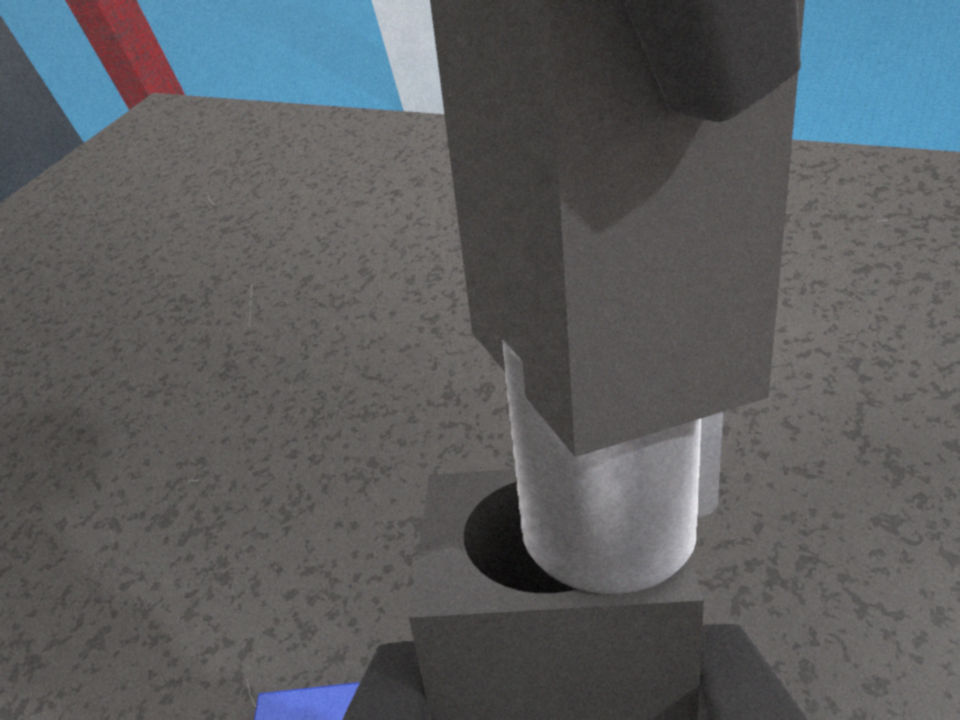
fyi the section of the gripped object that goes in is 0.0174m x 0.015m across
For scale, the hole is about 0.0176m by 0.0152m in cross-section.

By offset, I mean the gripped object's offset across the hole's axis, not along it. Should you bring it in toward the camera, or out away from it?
Out away from it
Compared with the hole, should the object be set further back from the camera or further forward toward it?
Further back
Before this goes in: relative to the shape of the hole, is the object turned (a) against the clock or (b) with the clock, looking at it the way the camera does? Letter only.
a
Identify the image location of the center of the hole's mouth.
(547, 529)
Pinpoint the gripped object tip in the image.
(607, 532)
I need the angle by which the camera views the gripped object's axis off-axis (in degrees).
47.8 degrees
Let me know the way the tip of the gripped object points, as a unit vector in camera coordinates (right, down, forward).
[0.11, 0.88, 0.46]
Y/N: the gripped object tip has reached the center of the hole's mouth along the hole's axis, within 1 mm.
Yes
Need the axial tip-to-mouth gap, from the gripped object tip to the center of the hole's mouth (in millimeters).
0.2 mm
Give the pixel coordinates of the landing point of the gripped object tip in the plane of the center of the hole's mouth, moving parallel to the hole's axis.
(607, 533)
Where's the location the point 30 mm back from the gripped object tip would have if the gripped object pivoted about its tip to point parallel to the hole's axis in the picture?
(596, 198)
